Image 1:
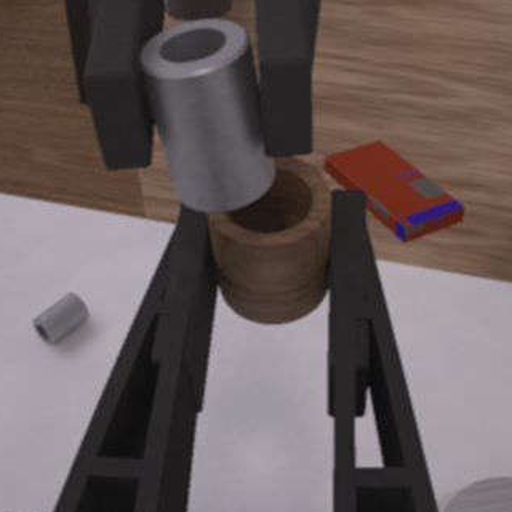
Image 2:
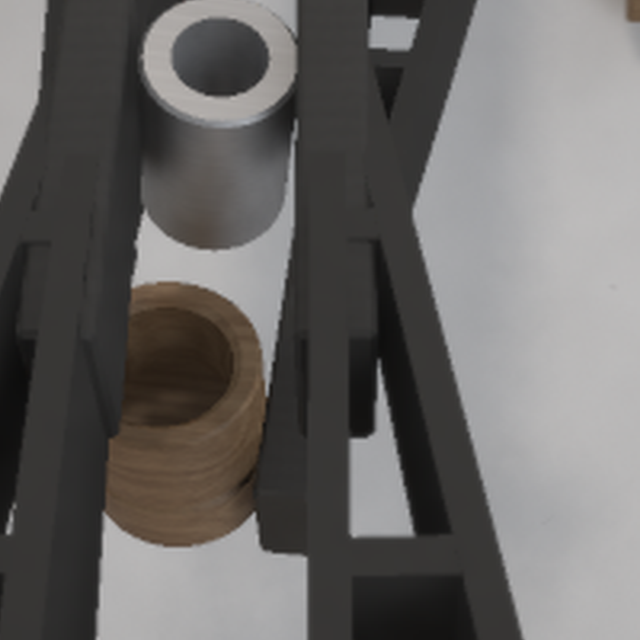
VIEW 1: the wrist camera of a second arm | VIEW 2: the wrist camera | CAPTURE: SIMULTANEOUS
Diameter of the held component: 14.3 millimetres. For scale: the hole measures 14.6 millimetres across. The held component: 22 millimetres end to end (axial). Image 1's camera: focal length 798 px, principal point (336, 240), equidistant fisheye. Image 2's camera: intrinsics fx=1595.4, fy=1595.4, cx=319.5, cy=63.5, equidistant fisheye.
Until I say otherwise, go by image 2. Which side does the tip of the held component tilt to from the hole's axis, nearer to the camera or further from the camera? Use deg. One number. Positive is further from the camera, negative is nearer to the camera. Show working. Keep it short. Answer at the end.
Tip at (213, 187)
20 mm back along its center line: (219, 67)
If it were straight, that would be at (197, 44)
The difference has a component of 22.8 px nearer to the camera
At about 8.17 px/mm, that's 22.8 / 8.17 = 2.8 mm
Its back end leans asin(2.8 / 20) = 8° that way, so its tip points further from the camera
Answer: 8

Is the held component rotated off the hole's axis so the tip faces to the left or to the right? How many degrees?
Left, 5 deg

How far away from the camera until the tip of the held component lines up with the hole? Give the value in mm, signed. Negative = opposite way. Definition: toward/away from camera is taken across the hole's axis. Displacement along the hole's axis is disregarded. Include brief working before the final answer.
Image 2: tip at (213, 187), hole at (161, 361)
Image 1: tip at (224, 178), hole at (268, 195)
Let g be the gap along the axis, d the offset away from image 2's camera, and s the offset to the right in image 2
s ≈ 7.5 mm
In image 2 it looks 15.9 mm out along the axis: 0.55 g + 0.83 d - 0.03 s = 15.9
In image 1 it looks 2.9 mm out along the axis: 0.69 g - 0.72 d - 0.12 s = 2.9
Solving: g = 15.2 mm, d = 9.3 mm
Answer: -9.3

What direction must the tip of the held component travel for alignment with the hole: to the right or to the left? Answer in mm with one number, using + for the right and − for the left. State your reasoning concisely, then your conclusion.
Tip at (213, 187), hole at (161, 361)
Gap along the axis ≈ 15.2 mm
Pushed straight in, it lands at (223, 277)
Its miss has a component of 72.5 px to the right
Scale that way ≈ 9.65 px/mm
Offset = 72.5 / 9.65 = 7.5 mm
Answer: -7.5
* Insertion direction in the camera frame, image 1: [-0.01, 0.64, 0.76]
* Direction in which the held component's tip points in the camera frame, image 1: [0.10, 0.72, 0.68]
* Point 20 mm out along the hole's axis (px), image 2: (141, 243)
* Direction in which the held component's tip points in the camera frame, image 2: [-0.08, 0.59, 0.80]
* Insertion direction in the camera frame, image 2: [0.02, 0.69, 0.73]
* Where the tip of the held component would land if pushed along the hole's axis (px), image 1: (233, 247)

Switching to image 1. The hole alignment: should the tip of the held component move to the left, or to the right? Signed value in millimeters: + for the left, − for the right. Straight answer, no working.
-6.3

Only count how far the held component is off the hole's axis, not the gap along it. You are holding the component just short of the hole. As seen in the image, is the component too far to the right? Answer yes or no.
No
